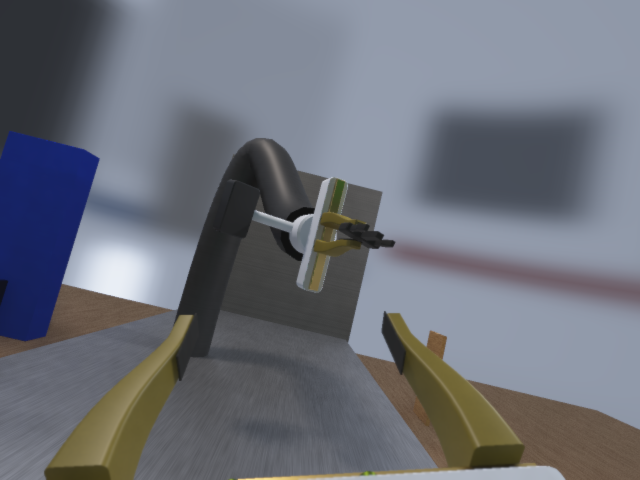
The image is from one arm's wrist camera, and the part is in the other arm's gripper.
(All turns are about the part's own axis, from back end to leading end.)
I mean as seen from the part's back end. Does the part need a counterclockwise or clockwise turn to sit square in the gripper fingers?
clockwise

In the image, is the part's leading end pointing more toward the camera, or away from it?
toward

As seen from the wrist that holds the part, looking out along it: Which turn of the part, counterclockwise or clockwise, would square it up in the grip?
clockwise

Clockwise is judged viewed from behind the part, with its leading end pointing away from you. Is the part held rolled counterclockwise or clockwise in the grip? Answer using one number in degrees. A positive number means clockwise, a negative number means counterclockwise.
-14
